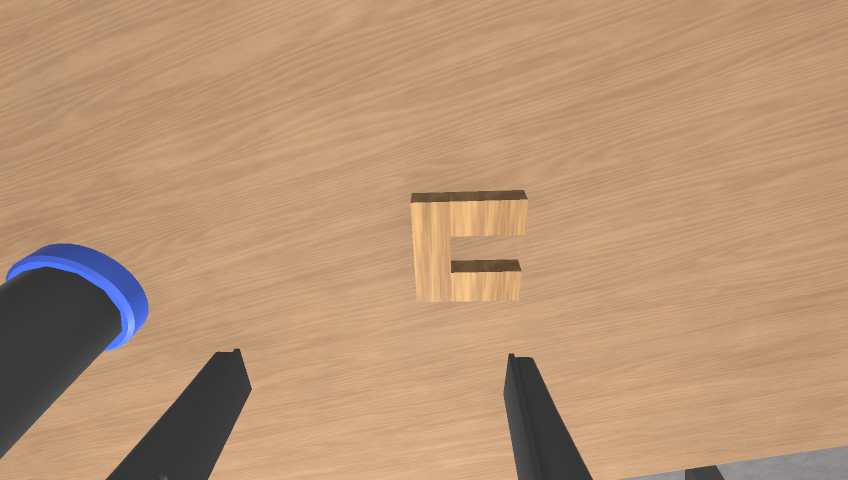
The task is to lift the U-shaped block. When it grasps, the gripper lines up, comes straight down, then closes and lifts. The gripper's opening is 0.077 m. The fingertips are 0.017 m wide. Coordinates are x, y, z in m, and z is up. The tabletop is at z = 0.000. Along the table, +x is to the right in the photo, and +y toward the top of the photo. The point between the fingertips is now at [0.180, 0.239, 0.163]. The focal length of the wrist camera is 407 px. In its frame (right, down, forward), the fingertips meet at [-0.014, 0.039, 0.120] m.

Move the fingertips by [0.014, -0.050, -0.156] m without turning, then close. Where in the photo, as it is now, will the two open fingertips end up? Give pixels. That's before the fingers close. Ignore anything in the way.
[373, 247] and [485, 249]

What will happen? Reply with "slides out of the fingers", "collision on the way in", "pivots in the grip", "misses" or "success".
success
